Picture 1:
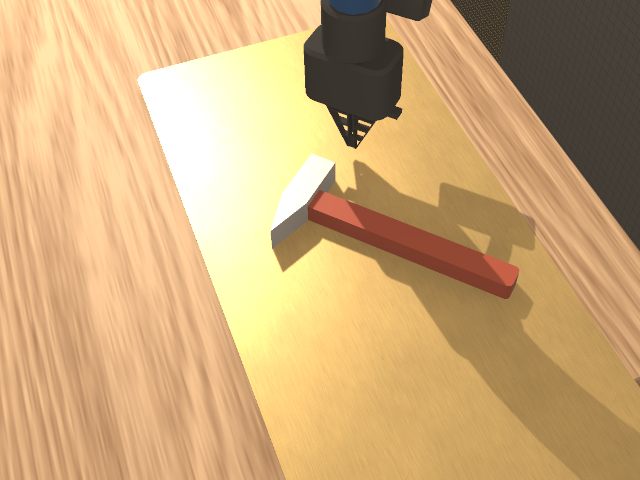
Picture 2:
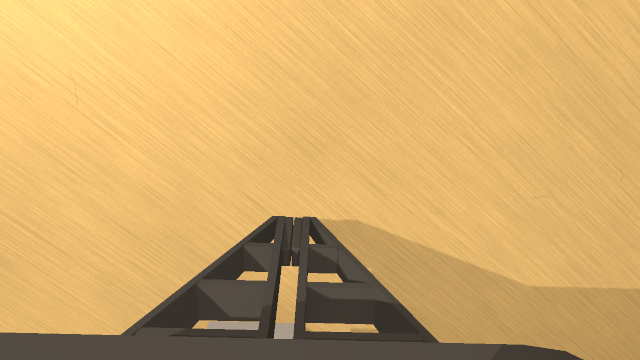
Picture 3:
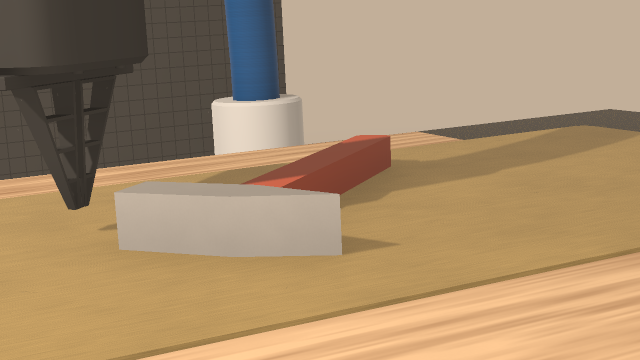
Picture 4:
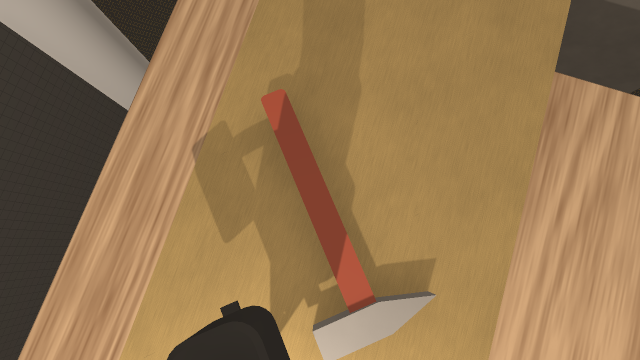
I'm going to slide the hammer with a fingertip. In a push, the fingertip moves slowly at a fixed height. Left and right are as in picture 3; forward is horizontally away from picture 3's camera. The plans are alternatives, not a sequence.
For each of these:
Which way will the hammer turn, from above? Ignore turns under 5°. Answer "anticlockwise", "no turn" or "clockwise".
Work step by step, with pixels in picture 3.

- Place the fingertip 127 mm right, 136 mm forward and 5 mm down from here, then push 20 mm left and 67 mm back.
Center of mass: (226, 212)
Path: (330, 161) to (297, 182)
Looking along the push, its line passes 1 mm left of the center of mass.
That leaves almost no lever to turn it.
Answer: no turn

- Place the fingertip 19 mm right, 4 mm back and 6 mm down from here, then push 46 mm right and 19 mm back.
Center of mass: (226, 212)
Path: (116, 219) to (204, 224)
Looking along the push, its line passes 2 mm left of the center of mass.
That leaves almost no lever to turn it.
Answer: no turn

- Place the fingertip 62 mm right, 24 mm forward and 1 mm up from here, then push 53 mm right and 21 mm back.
Center of mass: (226, 212)
Path: (209, 189) to (310, 193)
Looking along the push, its line passes 44 mm left of the center of mass.
Pushing on the left turns it clockwise.
Answer: clockwise
